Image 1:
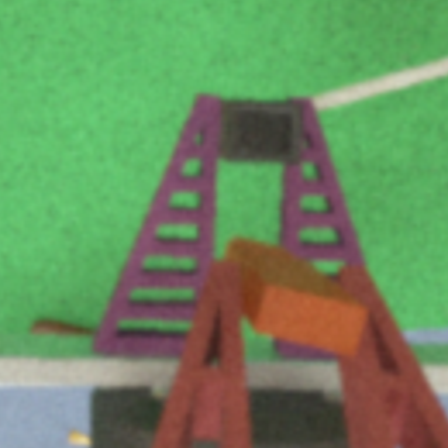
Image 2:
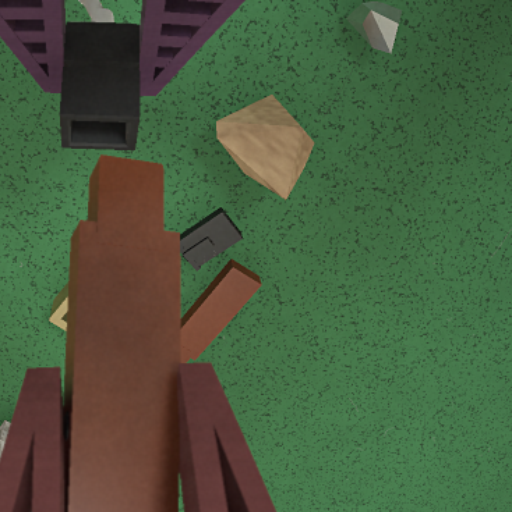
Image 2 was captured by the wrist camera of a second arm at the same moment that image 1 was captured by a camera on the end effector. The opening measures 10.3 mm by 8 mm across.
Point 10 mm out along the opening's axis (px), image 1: [274, 135]
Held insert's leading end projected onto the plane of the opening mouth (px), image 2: [126, 65]

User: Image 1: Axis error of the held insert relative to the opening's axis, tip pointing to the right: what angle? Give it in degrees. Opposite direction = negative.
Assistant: 0
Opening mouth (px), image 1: [265, 132]

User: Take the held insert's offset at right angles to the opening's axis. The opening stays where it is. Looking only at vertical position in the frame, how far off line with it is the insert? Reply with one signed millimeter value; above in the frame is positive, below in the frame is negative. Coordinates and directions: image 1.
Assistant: -21.0 mm
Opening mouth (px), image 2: [99, 134]
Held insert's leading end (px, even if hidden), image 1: [253, 259]
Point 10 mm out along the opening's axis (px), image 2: [97, 182]

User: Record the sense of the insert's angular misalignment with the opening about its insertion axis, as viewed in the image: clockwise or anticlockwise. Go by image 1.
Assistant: clockwise

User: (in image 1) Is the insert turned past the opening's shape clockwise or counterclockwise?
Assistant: clockwise
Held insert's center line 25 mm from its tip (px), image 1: [276, 283]
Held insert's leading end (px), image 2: [125, 169]
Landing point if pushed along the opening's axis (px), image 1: [239, 244]

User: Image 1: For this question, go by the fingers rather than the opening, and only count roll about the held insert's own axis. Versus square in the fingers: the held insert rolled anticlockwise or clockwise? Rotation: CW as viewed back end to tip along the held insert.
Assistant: Clockwise
